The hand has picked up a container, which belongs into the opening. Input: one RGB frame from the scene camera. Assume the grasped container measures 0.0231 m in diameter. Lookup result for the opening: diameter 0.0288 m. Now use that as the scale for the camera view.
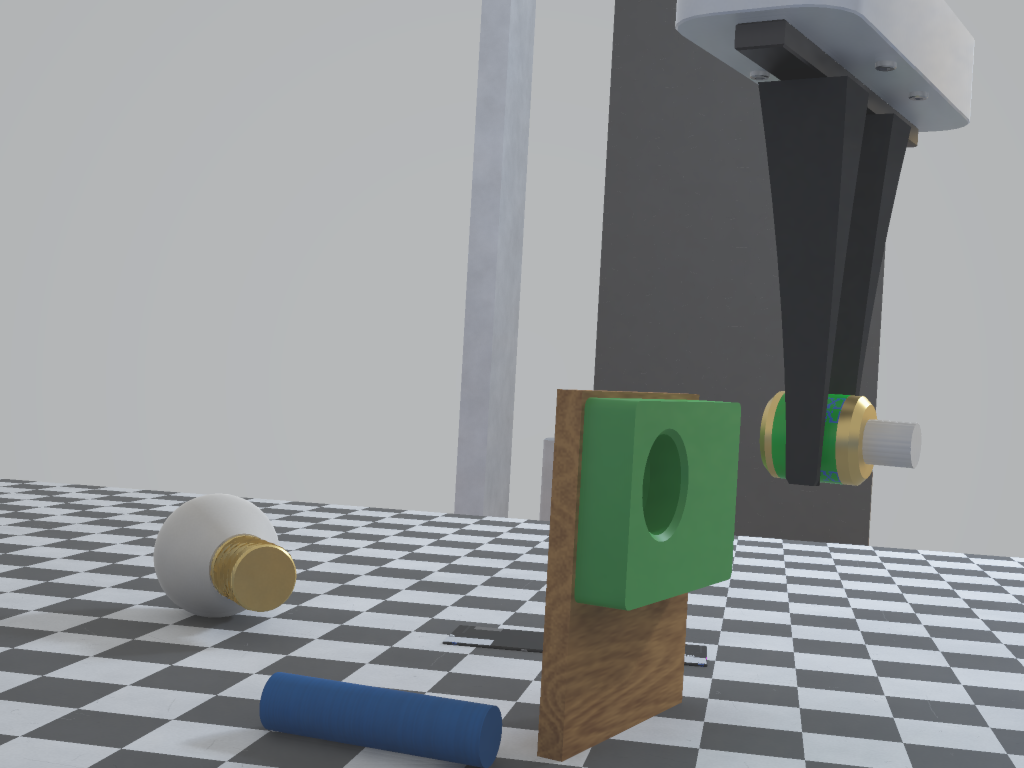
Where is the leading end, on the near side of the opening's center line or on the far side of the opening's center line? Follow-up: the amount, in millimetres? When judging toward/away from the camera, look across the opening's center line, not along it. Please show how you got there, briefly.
Leading end at (771, 433), opening at (666, 485)
Gap along the axis ≈ 32.2 mm
Pushed straight in, it lands at (660, 425)
Its miss has a component of 10.2 px to the near side
Scale that way ≈ 1.43 px/mm
Offset = 10.2 / 1.43 = 7.1 mm
Answer: near side, 7.1 mm
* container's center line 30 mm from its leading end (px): (885, 443)
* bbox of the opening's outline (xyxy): [644, 434, 686, 535]
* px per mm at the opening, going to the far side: 1.4
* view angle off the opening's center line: 67°
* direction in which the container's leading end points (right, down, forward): [-0.86, -0.06, 0.50]
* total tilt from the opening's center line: 1°
